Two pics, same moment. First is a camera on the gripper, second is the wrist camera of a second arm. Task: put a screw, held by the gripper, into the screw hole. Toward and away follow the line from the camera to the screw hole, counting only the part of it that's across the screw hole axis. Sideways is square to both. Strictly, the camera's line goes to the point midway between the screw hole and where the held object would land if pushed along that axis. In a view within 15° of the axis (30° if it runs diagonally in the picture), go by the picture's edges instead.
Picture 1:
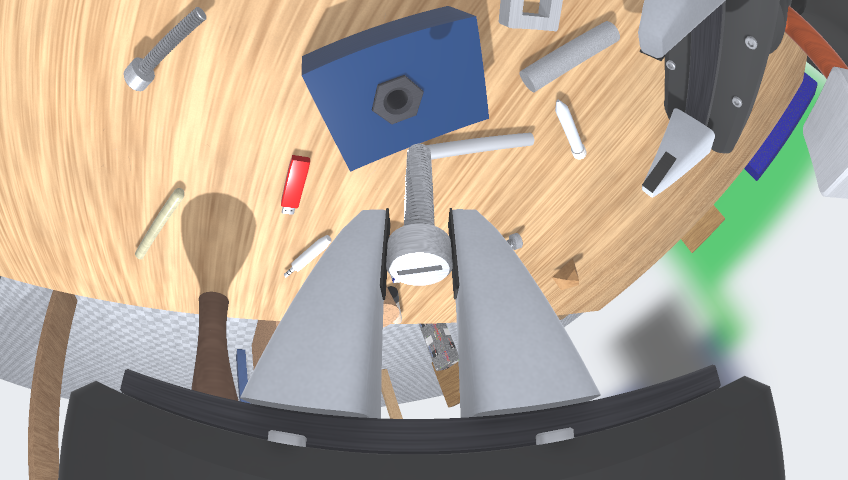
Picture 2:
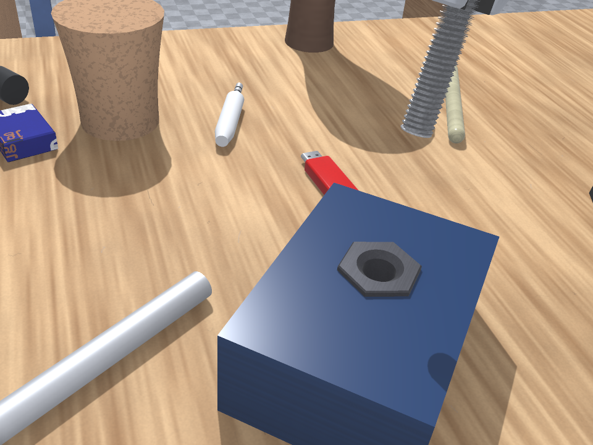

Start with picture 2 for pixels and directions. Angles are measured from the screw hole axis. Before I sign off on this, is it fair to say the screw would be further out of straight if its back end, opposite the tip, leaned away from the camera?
Yes
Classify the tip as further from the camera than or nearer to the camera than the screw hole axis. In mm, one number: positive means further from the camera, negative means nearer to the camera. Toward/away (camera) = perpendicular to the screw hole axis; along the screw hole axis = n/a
3.5
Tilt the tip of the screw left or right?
Right
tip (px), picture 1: (418, 153)
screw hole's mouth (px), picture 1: (398, 101)
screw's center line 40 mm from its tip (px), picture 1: (419, 252)
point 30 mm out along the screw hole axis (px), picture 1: (420, 135)
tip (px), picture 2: (415, 132)
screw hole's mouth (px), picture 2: (380, 265)
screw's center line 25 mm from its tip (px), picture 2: (453, 26)
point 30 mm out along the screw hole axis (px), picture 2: (399, 174)
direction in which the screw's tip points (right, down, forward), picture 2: [-0.26, 0.88, 0.40]
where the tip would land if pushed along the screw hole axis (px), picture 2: (387, 258)
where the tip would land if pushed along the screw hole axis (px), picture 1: (389, 102)
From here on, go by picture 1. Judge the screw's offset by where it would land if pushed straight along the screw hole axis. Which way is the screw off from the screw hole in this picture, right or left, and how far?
Left, 3.5 mm
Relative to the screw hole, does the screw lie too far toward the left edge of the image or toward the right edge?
It lies too far toward the left edge.
